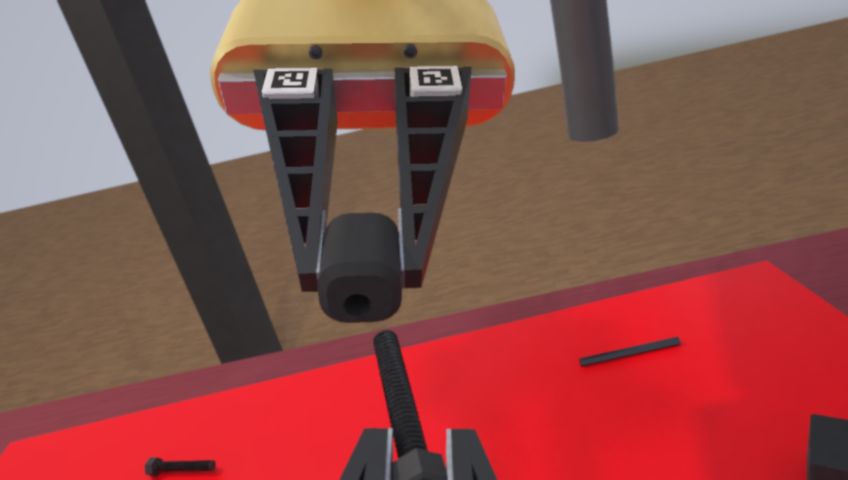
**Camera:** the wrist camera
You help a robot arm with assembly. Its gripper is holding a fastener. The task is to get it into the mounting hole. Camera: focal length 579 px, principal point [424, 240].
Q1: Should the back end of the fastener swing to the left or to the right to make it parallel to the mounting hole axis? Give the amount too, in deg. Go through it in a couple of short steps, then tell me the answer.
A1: Leading end at [385, 338]
30 mm back along its center line: [409, 440]
If it were straight, that would be at [385, 443]
The difference has a component of 23.8 px to the right
At about 5.29 px/mm, that's 23.8 / 5.29 = 4.5 mm
Its back end leans asin(4.5 / 30) = 9° that way, so its leading end points to the left
Answer: left, 9°
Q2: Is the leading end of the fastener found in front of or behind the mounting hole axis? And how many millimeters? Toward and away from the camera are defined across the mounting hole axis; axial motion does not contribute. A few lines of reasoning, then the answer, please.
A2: Leading end at [385, 338], mounting hole at [357, 305]
Gap along the axis ≈ 8.8 mm
Pushed straight in, it lands at [384, 315]
Its miss has a component of 9.7 px away from the viewer
Scale that way ≈ 3.27 px/mm
Offset = 9.7 / 3.27 = 3.0 mm
Answer: behind, 3.0 mm
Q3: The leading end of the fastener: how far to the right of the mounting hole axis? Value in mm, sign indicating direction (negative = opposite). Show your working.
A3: Leading end at [385, 338], mounting hole at [357, 305]
Gap along the axis ≈ 8.8 mm
Pushed straight in, it lands at [384, 315]
Its miss has a component of 27.4 px to the right
Scale that way ≈ 4.11 px/mm
Offset = 27.4 / 4.11 = 6.7 mm
Answer: 6.7
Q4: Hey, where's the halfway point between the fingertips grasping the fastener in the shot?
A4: [419, 441]
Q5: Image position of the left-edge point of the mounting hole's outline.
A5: [343, 305]
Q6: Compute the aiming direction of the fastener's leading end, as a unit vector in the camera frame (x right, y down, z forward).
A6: [-0.21, -0.50, 0.84]
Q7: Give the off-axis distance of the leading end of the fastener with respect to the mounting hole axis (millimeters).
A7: 7.3 mm
